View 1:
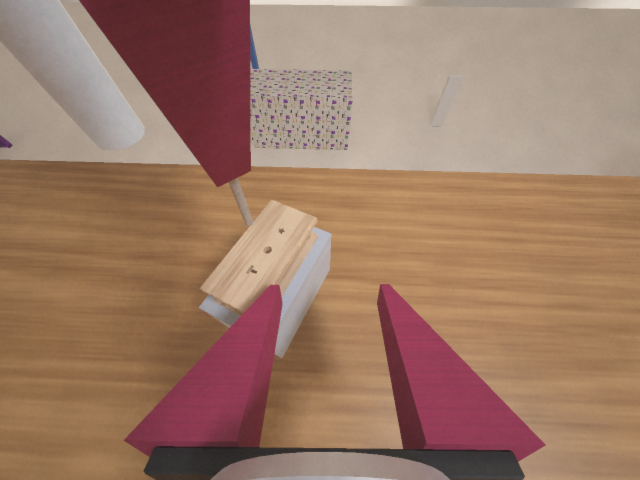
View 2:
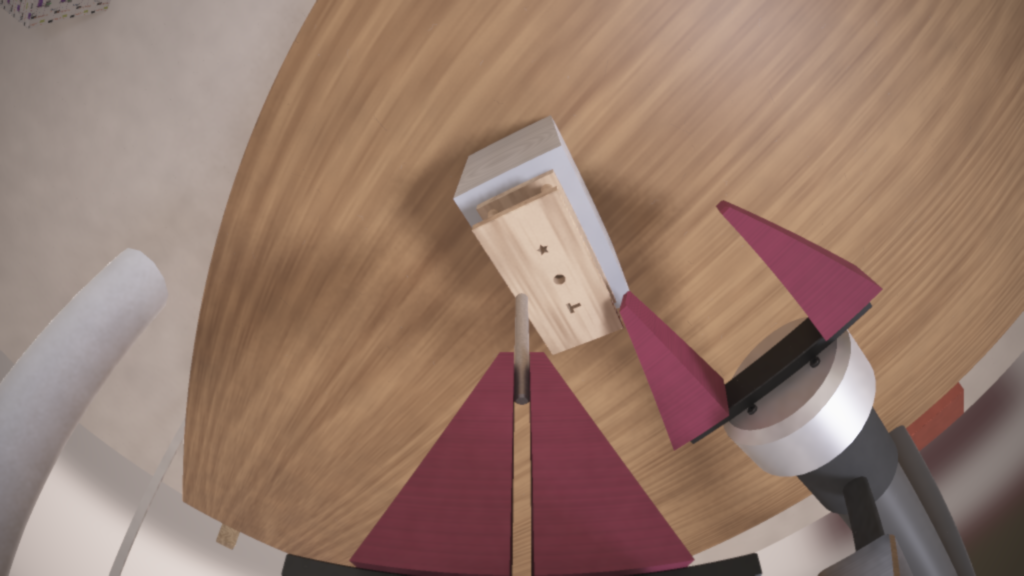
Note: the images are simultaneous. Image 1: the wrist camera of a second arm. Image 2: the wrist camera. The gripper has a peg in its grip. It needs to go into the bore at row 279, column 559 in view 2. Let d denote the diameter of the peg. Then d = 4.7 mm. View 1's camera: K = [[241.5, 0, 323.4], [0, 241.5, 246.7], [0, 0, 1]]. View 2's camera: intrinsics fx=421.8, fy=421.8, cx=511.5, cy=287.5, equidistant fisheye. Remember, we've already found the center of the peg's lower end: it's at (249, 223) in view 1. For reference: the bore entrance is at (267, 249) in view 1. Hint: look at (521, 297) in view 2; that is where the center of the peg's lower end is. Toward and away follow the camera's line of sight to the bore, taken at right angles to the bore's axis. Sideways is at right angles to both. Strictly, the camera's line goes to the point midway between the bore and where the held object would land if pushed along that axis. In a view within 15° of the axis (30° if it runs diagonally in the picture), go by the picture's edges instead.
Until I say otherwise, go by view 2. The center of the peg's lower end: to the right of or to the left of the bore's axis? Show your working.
Tip at (521, 297), bore at (559, 279)
Gap along the axis ≈ 10.6 mm
Pushed straight in, it lands at (521, 281)
Its miss has a component of 37.9 px left
Scale that way ≈ 2.49 px/mm
Offset = 37.9 / 2.49 = 15.2 mm
So: Left

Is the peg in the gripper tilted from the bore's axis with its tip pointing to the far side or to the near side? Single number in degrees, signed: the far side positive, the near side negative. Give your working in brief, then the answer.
If it were straight, the peg would be seen about 36° from end-on
It's seen about 34° from end-on
Its back end leans 36 - 34 = 2° to the near side, so its tip points to the far side
So: 2
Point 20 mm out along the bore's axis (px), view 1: (260, 230)
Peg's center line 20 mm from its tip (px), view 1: (240, 199)
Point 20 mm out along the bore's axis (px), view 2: (563, 310)
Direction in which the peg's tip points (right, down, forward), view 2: [0.02, -0.55, 0.84]
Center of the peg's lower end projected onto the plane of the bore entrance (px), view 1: (254, 233)
